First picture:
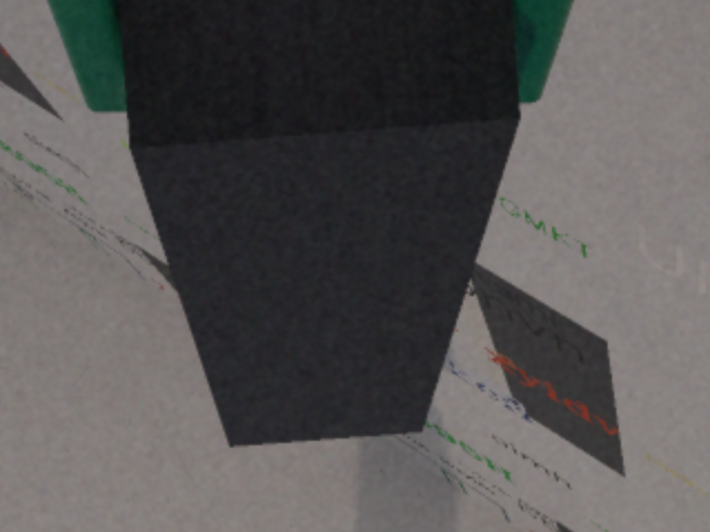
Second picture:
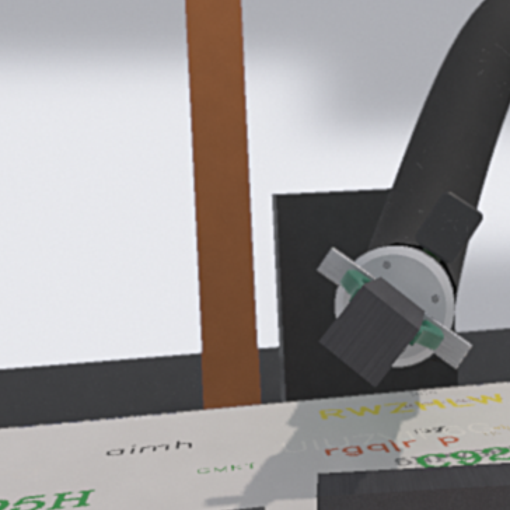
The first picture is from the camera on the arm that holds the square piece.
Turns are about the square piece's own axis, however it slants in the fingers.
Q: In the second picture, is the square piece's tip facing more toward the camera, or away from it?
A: toward
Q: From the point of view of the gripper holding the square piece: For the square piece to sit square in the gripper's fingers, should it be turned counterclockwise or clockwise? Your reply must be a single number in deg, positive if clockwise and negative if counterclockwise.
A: 3
